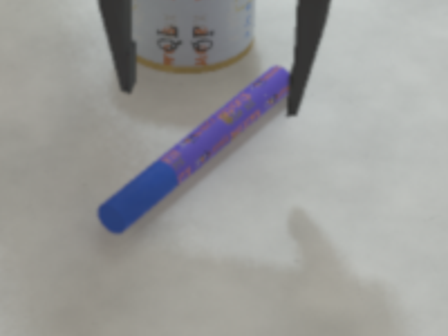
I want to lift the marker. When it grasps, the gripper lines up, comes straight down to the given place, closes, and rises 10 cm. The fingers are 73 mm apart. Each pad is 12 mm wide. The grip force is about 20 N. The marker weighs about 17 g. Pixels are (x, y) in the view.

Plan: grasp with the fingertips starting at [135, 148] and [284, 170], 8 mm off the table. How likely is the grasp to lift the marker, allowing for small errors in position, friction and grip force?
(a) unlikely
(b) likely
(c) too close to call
c
